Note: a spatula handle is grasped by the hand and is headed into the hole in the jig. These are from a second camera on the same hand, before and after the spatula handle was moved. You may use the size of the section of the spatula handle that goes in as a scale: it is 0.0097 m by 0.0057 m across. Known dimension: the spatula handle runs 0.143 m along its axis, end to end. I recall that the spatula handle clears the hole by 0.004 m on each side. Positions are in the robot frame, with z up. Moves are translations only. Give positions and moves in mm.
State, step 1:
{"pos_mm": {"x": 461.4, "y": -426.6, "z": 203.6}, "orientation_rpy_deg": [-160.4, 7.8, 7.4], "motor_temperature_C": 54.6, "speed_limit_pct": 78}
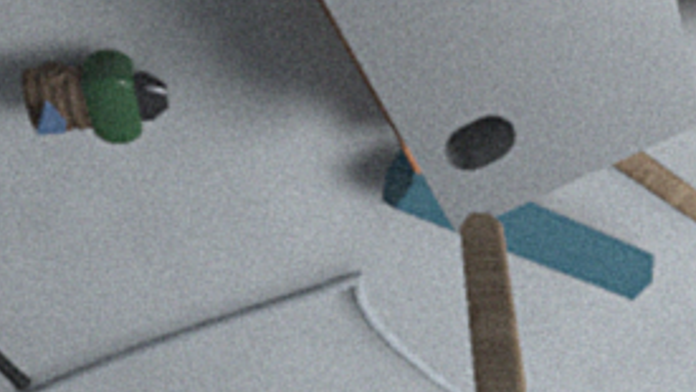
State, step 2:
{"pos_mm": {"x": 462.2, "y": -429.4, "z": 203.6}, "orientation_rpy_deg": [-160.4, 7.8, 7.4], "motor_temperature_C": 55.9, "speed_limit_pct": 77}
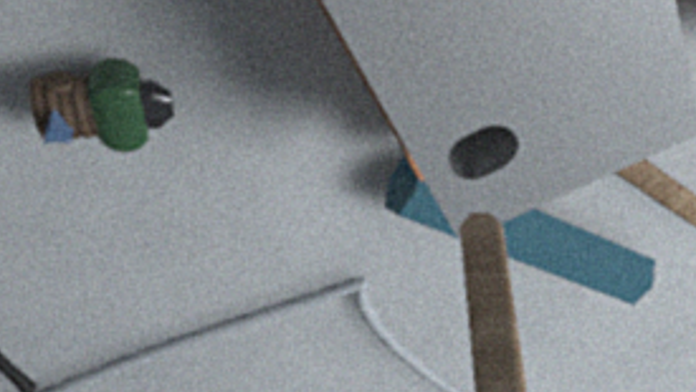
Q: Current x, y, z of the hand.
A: {"x": 462.2, "y": -429.4, "z": 203.6}
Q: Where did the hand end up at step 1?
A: {"x": 461.4, "y": -426.6, "z": 203.6}
